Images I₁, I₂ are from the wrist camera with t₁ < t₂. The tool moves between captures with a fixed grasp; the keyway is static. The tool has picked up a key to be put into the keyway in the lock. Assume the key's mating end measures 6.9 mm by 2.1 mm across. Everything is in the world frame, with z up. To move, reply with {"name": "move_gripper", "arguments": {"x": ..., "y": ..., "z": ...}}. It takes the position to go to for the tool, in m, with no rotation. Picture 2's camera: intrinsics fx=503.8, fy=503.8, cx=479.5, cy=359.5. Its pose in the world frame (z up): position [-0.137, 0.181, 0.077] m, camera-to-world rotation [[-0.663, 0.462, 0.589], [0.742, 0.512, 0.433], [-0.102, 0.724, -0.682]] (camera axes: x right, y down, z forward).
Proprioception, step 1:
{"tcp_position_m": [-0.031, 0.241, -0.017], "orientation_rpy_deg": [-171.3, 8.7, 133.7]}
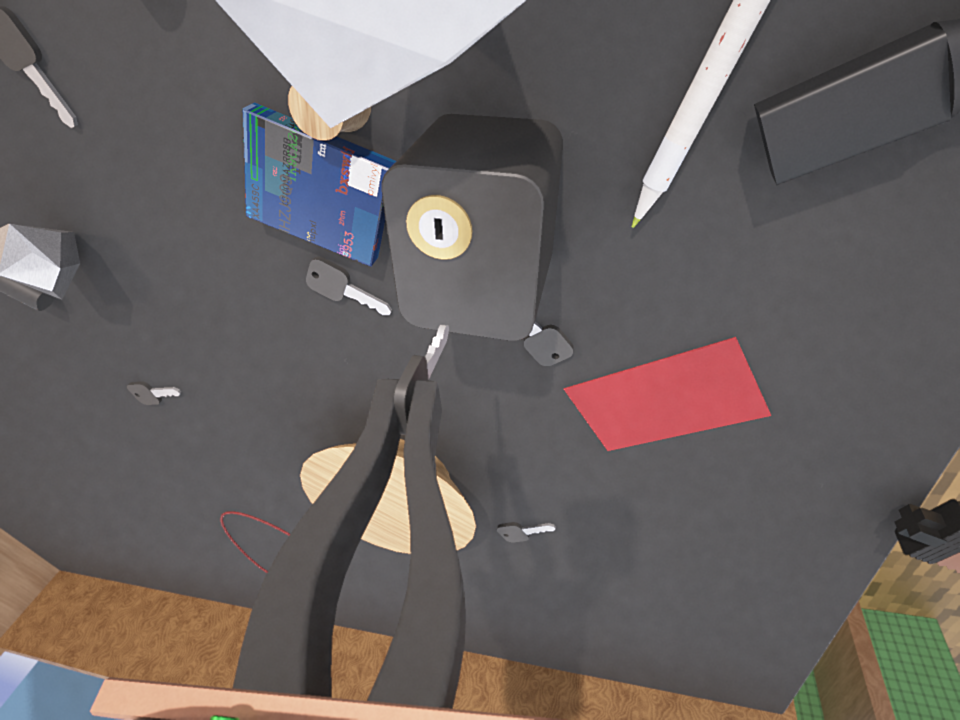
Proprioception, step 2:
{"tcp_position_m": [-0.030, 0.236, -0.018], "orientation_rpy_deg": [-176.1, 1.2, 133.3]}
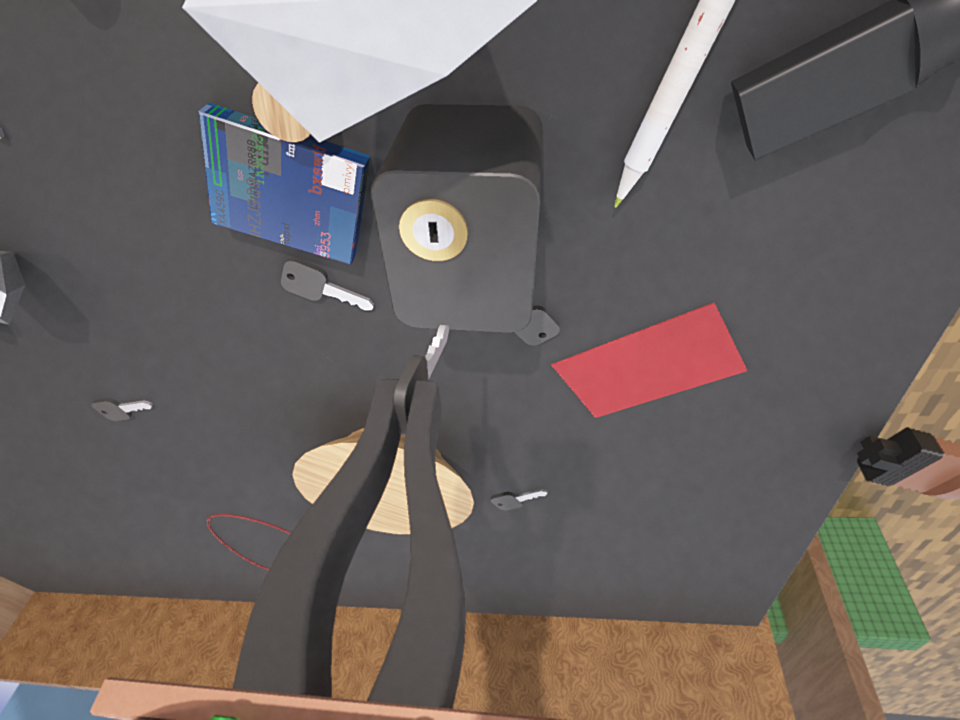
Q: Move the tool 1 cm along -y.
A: {"name": "move_gripper", "arguments": {"x": -0.030, "y": 0.226, "z": -0.018}}
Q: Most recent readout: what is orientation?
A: [-176.1, 1.2, 133.3]
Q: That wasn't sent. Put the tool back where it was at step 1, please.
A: {"name": "move_gripper", "arguments": {"x": -0.031, "y": 0.241, "z": -0.017}}
